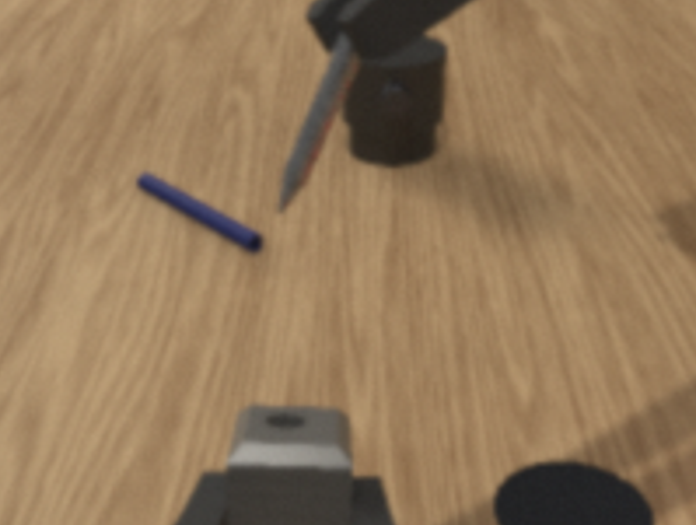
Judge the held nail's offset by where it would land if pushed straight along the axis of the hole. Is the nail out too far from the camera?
No
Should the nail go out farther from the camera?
Yes
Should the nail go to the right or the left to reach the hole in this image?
The right
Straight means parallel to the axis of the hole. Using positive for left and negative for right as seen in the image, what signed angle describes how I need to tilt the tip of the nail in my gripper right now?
-22°
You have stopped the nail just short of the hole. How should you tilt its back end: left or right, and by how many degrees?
Left, 22°
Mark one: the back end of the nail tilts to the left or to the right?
right
